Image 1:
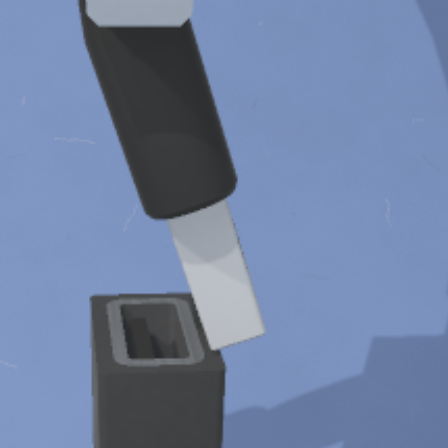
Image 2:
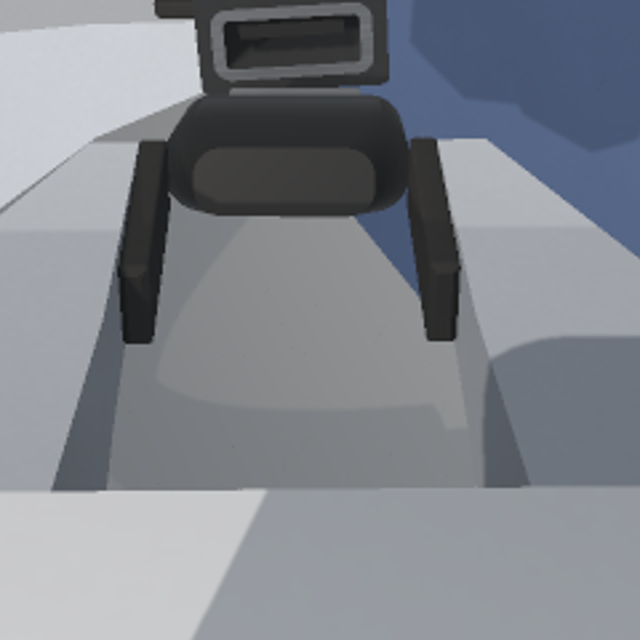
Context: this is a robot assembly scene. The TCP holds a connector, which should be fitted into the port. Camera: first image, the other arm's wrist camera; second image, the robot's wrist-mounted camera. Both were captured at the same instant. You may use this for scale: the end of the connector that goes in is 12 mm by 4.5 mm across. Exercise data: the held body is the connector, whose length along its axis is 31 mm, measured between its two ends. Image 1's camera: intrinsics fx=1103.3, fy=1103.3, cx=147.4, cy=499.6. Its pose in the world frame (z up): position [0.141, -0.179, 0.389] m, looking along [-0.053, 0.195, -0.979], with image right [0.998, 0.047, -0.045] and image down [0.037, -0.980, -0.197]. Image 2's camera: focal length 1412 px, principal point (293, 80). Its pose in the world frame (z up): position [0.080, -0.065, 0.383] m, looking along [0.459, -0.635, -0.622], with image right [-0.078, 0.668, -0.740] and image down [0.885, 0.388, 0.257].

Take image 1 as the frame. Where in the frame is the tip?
(232, 314)
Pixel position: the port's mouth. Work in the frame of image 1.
(153, 329)
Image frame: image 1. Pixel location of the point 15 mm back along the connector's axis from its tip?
(175, 139)
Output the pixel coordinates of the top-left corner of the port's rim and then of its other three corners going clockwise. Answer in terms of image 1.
(119, 304), (175, 302), (190, 358), (128, 360)
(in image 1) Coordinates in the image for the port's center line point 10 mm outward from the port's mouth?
(154, 209)
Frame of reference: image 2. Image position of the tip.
(295, 111)
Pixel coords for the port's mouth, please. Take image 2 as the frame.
(292, 42)
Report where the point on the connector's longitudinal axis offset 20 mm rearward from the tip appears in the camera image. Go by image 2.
(288, 153)
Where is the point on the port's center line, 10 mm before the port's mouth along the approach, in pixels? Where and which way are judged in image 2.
(293, 93)
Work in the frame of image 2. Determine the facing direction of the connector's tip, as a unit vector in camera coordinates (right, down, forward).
[0.03, -0.14, 0.99]
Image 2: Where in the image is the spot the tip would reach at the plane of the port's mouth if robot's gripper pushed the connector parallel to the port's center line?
(295, 105)
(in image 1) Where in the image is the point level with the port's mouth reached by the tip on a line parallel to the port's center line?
(231, 328)
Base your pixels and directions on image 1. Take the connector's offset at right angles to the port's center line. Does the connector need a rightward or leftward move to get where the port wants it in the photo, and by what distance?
Leftward, 6.5 mm
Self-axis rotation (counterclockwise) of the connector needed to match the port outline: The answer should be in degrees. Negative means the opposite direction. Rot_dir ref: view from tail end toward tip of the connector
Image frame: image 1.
3
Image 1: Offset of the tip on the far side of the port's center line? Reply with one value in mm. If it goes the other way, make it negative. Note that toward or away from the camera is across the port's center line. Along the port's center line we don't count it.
0.7
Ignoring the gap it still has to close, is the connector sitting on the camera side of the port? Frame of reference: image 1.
No
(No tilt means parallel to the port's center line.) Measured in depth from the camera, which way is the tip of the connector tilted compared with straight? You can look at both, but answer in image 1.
Away from the camera
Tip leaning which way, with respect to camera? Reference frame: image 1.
Away from the camera.
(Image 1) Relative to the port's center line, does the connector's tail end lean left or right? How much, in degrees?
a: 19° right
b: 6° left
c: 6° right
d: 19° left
d
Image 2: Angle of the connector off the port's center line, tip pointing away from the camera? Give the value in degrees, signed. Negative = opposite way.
19
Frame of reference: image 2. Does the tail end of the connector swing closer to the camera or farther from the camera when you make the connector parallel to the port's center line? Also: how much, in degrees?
19° farther
